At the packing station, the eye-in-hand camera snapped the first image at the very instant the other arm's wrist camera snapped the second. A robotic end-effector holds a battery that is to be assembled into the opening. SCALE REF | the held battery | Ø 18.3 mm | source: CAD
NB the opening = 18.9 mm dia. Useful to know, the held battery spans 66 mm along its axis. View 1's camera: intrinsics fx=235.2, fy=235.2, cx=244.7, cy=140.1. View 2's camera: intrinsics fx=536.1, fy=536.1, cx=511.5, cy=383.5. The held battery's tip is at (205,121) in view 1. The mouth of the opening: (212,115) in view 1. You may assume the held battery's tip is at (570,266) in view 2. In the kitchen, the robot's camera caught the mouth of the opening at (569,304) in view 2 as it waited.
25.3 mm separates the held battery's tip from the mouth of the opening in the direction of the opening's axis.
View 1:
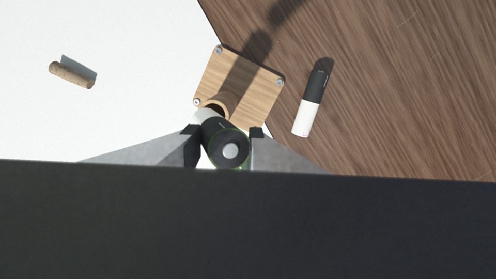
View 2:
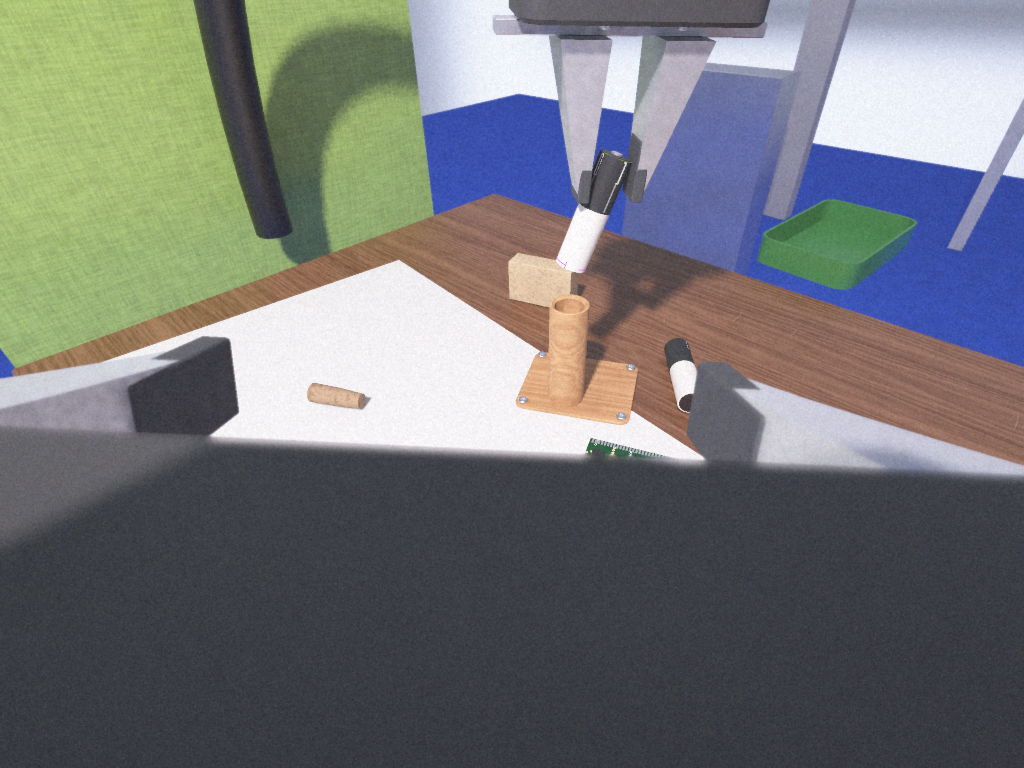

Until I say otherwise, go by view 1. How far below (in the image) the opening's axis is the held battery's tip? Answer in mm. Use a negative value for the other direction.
-1

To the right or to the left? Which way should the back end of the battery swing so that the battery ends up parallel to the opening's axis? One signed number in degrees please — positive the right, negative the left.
-21

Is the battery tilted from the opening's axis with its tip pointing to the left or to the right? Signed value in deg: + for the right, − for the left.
-21
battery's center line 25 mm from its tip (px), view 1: (212,129)
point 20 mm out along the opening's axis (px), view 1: (207,121)
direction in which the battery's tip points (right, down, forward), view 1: [-0.31, -0.25, 0.92]
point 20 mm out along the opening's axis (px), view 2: (570,274)
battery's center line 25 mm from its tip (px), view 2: (586,226)
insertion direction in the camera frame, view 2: [0.03, 0.78, 0.62]
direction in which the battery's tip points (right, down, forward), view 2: [-0.32, 0.79, 0.52]
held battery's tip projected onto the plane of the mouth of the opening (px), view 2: (568,303)
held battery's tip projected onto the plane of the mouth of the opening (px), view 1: (212,114)
